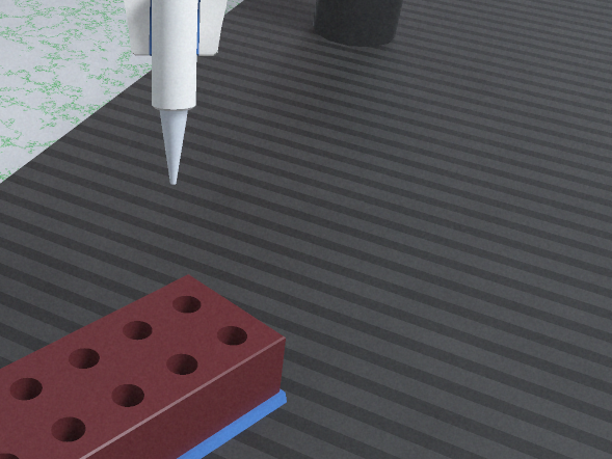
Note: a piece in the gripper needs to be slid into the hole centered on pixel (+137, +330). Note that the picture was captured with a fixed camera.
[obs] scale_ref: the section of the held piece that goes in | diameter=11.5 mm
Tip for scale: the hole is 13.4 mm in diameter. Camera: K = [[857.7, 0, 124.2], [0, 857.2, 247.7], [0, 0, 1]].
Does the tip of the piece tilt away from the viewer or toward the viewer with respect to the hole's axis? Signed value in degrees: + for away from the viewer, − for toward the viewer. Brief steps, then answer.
If it were straight, the piece would be seen about 61° from end-on
It's seen about 73° from end-on
Its rear end leans 73 - 61 = 12° away from the viewer, so its tip points toward the viewer
Answer: -12

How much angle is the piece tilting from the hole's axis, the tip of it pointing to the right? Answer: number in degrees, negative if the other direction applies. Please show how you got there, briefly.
Tip at (173, 183)
50 mm back along its center line: (174, 59)
If it were straight, that would be at (175, 66)
The difference has a component of 0.9 px to the left
At about 2.64 px/mm, that's 0.9 / 2.64 = 0.3 mm
Its rear end leans asin(0.3 / 50) = 0° that way
Answer: 0

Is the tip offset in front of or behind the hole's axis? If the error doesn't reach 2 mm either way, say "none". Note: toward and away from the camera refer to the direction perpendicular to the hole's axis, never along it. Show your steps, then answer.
Tip at (173, 183), hole at (137, 330)
Gap along the axis ≈ 70.6 mm
Pushed straight in, it lands at (170, 320)
Its miss has a component of 10.3 px away from the viewer
Scale that way ≈ 1.4 px/mm
Offset = 10.3 / 1.4 = 7.4 mm
Answer: behind
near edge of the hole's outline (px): (137, 339)
